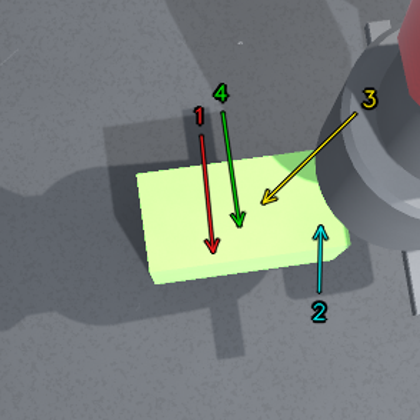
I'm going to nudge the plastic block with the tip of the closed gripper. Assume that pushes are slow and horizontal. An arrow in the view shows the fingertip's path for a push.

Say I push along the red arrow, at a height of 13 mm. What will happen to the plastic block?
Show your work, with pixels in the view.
The push goes from (201, 135) to (213, 251).
In the view, it goes mostly down.
The center of mass is at (240, 219). Projected to the push's height, it's at (238, 223).
The push's line passes left of the center of mass.
Pushing down, left of the center of mass, turns it counterclockwise.
Answer: It slides, and turns counterclockwise by about 45° (seen from above).
